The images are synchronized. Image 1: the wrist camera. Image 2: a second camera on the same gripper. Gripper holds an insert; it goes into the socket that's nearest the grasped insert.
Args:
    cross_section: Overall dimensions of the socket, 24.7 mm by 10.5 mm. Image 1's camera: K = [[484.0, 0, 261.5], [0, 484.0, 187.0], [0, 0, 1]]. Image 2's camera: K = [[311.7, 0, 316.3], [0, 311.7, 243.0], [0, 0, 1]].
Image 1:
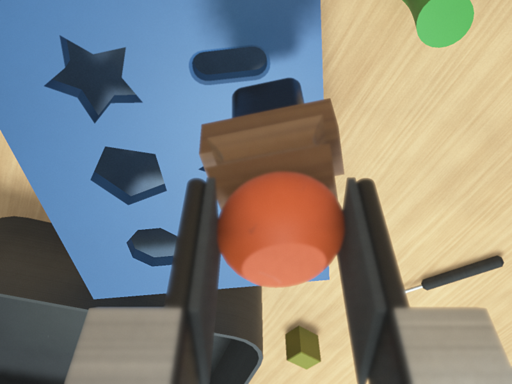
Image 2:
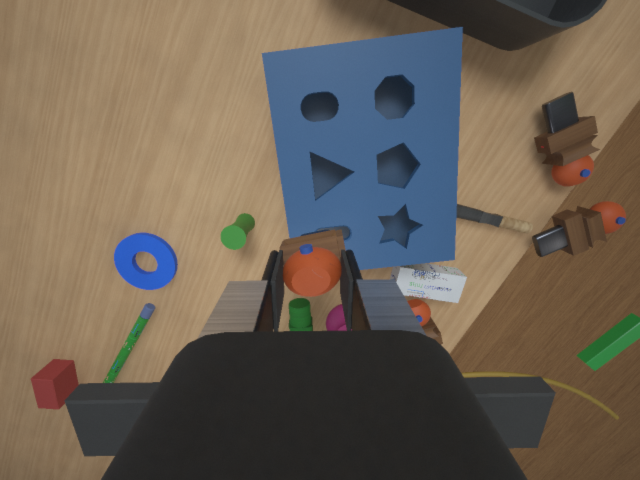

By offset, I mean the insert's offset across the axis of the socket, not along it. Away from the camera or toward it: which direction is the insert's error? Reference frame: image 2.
Toward the camera.

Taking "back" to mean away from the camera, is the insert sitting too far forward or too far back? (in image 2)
too far forward

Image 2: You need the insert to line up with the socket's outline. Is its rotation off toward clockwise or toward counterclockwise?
It's off toward counterclockwise.

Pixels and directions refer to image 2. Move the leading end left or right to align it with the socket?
Right

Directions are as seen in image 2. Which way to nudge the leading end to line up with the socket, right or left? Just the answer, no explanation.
Right

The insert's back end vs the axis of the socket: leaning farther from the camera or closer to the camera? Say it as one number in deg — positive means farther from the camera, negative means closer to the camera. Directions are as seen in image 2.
-1

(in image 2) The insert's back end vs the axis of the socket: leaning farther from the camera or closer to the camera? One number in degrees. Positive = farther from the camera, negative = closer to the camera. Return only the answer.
-1

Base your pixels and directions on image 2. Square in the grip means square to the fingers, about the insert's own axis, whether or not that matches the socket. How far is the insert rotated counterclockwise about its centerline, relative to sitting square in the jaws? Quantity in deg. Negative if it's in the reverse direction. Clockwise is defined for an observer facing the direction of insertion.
12
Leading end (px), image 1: (266, 92)
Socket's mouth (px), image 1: (229, 65)
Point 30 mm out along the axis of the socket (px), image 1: (225, 114)
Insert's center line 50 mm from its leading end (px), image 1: (277, 202)
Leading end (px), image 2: (315, 236)
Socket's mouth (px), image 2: (332, 235)
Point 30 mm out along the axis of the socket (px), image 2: (335, 249)
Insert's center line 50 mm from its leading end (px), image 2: (312, 265)
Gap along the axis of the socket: 12.7 mm
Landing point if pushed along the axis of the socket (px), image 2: (315, 231)
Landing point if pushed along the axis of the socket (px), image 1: (265, 73)
